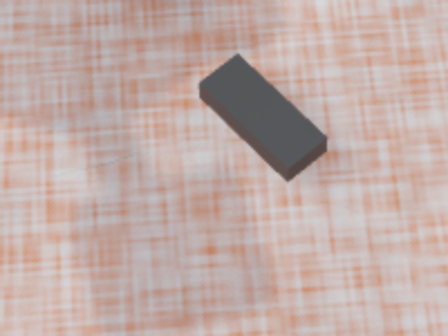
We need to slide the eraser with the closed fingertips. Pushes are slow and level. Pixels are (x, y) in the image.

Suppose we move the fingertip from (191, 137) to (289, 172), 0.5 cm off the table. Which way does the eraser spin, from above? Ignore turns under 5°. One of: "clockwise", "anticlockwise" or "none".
anticlockwise
